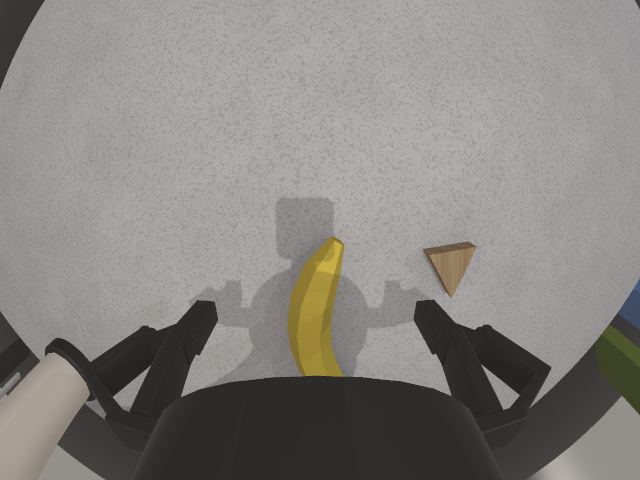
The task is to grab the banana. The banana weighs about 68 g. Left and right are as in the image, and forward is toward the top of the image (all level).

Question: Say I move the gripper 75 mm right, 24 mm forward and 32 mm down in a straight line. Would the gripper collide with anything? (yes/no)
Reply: no
